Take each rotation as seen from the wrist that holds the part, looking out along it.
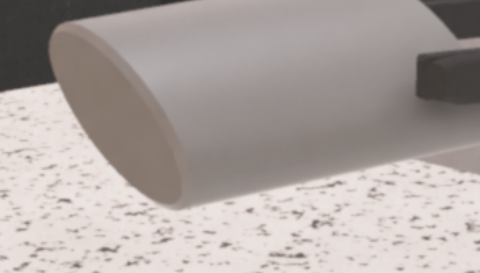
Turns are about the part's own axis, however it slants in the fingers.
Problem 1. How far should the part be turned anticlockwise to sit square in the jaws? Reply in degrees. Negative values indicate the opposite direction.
-23.2

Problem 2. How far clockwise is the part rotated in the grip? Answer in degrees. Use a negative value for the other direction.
-23.2
